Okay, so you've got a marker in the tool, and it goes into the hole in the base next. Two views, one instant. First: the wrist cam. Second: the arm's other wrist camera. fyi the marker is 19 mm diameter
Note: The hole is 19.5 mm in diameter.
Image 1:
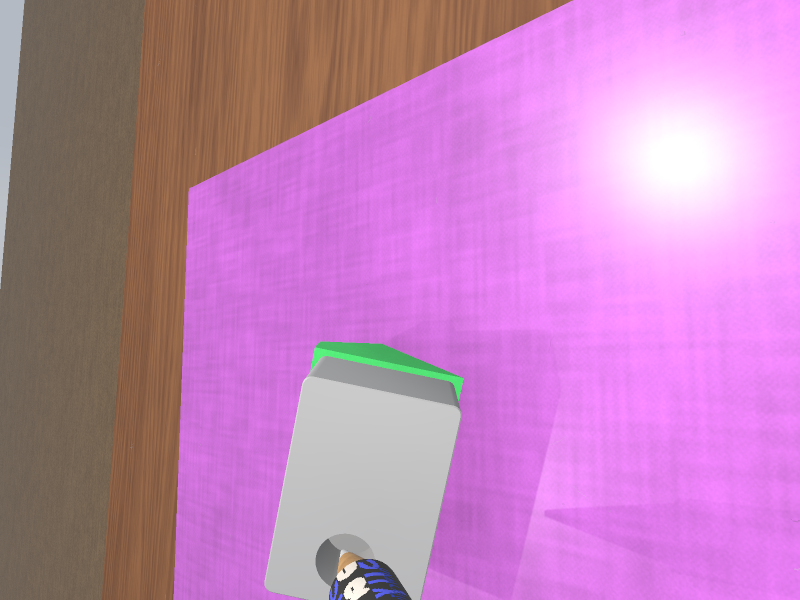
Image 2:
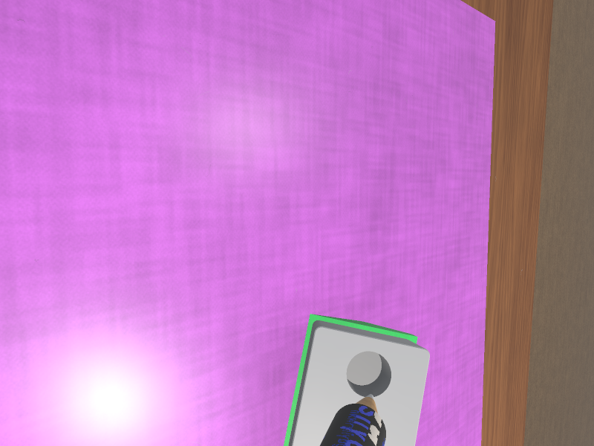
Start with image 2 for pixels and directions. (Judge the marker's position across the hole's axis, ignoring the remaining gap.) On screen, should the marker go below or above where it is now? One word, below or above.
above
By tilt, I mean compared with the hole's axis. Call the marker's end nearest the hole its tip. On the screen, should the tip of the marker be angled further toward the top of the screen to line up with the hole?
No
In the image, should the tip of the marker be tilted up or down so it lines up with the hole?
down
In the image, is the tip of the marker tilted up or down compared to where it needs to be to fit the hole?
up
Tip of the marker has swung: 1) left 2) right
2
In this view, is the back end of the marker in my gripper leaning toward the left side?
Yes
